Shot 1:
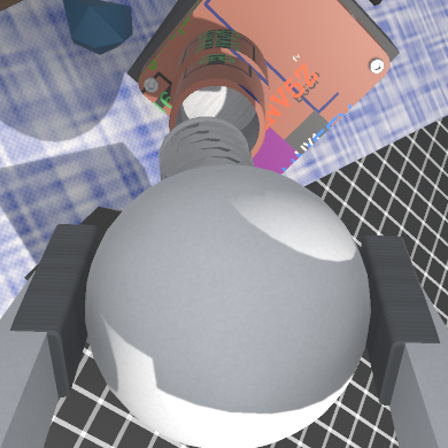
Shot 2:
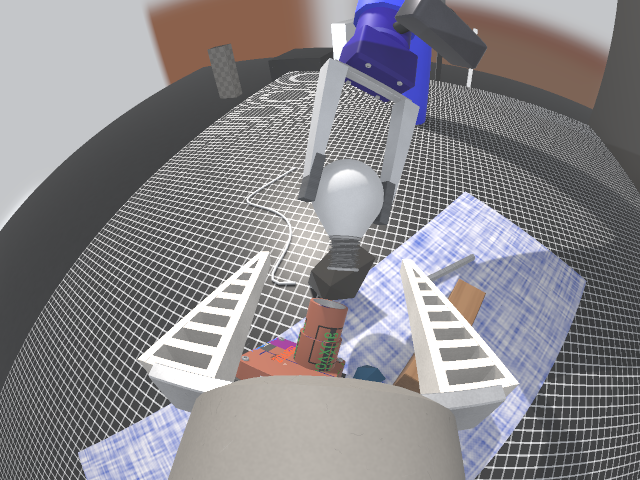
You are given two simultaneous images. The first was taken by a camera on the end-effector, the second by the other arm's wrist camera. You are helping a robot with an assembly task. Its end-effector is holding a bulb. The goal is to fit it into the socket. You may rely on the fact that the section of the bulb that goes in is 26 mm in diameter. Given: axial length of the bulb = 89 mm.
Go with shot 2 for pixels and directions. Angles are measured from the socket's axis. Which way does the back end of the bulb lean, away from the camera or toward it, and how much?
Away from the camera, 2 degrees.
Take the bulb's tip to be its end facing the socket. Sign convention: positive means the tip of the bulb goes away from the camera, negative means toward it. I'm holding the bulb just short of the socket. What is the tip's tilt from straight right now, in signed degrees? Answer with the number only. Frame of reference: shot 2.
-2
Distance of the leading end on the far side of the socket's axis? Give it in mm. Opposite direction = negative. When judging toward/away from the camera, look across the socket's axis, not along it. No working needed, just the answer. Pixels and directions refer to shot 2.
-1.4
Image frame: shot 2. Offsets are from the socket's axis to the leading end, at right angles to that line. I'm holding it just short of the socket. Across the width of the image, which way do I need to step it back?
To the left.
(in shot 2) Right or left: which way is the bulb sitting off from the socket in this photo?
right
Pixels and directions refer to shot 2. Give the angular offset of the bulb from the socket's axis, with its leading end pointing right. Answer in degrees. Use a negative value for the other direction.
10
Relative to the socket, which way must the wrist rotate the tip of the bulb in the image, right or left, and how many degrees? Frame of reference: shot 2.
Left, 10 degrees
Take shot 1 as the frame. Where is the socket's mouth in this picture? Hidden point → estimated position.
[217, 127]
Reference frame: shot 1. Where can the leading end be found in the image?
[204, 155]
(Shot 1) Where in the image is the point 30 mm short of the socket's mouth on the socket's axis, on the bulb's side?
[213, 168]
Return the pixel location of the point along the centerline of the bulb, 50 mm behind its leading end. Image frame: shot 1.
[224, 274]
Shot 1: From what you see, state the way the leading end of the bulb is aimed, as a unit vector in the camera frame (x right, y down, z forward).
[-0.15, -0.66, 0.73]
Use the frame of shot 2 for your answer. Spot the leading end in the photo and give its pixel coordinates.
[342, 270]
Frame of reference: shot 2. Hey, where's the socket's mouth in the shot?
[329, 303]
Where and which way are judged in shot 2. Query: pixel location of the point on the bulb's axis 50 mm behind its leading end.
[346, 207]
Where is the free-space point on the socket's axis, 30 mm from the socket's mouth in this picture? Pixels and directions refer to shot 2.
[338, 267]
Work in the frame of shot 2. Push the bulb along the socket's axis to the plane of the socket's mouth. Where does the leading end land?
[333, 305]
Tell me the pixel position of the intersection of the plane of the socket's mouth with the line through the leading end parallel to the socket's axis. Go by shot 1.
[209, 118]
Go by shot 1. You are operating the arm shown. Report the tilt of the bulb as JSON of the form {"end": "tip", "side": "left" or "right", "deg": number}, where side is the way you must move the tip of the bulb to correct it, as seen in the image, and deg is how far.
{"end": "tip", "side": "right", "deg": 8}
